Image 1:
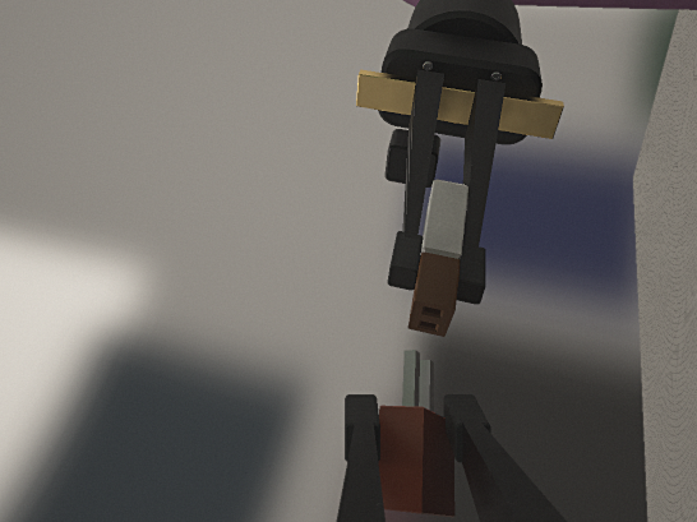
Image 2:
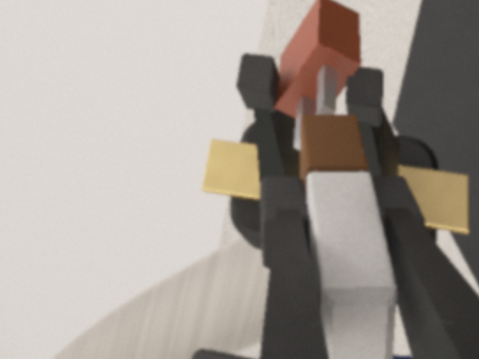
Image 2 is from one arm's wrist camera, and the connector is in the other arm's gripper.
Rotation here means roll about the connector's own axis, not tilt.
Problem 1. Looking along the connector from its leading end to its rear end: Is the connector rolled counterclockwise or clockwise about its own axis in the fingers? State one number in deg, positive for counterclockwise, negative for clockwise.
-27.8
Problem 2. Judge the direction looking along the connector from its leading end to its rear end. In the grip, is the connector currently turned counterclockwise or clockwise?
Clockwise
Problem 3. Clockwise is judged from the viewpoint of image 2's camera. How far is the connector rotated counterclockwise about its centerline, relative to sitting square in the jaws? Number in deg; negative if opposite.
-27.8
